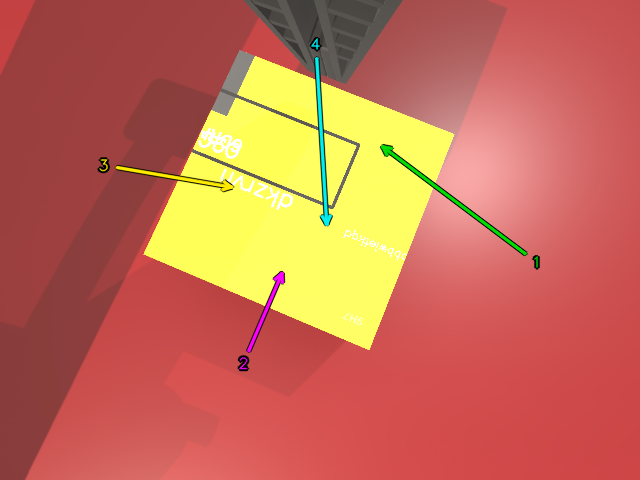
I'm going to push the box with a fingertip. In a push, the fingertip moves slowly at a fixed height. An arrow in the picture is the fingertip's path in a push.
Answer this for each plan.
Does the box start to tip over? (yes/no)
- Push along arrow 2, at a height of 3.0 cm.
no
